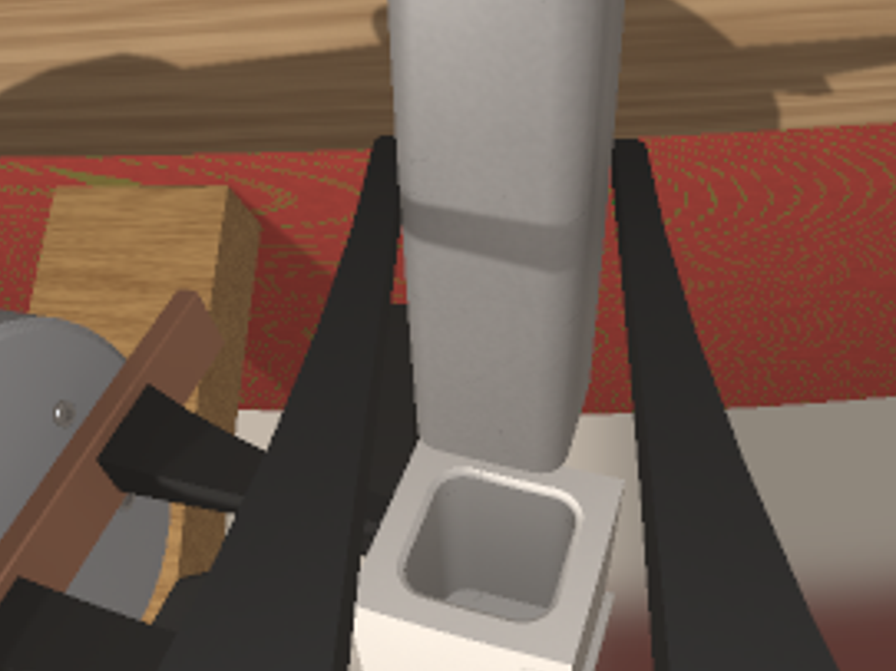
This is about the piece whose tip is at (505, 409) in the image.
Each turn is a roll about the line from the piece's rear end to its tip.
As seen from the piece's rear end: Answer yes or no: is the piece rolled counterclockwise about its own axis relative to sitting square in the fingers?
no
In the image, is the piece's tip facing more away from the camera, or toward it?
away
